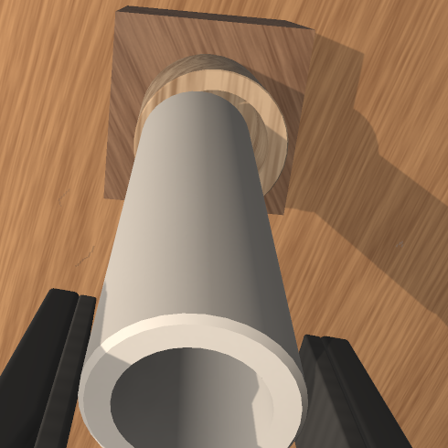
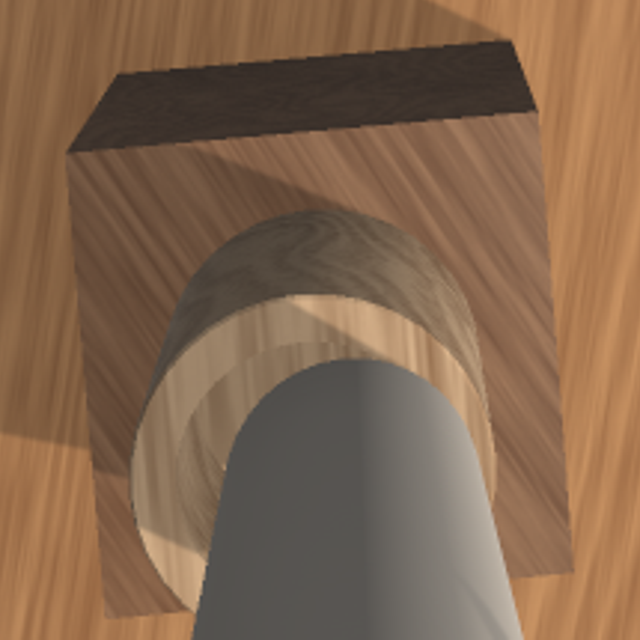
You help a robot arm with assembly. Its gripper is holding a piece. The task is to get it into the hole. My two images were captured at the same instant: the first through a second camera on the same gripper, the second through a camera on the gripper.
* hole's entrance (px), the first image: (210, 147)
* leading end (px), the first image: (195, 143)
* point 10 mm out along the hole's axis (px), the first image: (213, 157)
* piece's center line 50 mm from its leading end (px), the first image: (193, 237)
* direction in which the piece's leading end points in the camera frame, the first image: [0.07, -0.42, 0.90]
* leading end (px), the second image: (352, 489)
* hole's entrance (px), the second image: (313, 476)
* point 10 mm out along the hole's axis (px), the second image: (310, 514)
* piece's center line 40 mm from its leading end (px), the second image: (355, 618)
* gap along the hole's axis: 2.0 mm
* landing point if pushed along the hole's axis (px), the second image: (352, 482)
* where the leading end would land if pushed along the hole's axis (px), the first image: (194, 141)

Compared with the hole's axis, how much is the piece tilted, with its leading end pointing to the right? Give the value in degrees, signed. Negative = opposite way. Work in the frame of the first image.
3.6

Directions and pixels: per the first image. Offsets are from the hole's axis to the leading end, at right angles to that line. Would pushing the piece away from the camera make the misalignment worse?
No

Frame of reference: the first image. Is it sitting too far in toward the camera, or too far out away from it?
Too far in toward the camera

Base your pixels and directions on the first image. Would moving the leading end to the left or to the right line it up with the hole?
right

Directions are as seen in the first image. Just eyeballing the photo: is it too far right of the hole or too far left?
It's too far left.

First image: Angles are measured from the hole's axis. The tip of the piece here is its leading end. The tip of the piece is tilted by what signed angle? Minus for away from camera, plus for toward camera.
+6.1°

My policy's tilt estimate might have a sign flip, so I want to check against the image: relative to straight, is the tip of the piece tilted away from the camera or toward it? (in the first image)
The tip is tilted toward the camera.
